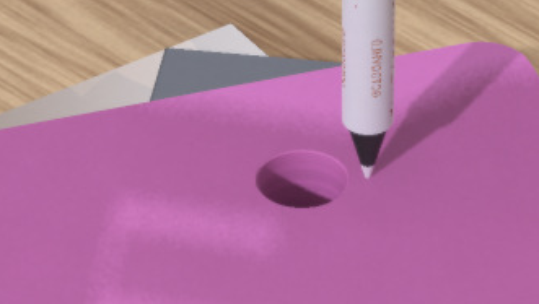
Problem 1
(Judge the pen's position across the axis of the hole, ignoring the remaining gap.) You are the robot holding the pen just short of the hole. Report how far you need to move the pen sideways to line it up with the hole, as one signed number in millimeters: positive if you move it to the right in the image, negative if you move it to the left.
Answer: -9 mm
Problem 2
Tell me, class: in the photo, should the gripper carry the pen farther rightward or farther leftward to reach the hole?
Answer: It should carry it farther leftward.
